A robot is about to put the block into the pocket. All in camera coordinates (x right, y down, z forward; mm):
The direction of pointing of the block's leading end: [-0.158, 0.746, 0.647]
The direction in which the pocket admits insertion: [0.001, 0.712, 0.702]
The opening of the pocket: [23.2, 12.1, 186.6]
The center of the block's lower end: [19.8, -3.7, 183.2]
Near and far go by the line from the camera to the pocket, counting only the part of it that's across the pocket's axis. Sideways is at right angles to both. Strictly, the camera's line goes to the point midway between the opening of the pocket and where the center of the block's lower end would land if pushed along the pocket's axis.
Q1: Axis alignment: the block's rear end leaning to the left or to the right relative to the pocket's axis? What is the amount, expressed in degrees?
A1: 8 degrees right
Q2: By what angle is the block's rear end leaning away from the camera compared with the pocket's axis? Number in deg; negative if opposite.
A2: 5
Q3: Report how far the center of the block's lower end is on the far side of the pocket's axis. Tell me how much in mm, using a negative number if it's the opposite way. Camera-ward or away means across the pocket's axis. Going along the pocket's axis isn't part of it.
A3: 8.0
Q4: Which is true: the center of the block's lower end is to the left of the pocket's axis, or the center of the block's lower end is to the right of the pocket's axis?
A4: left
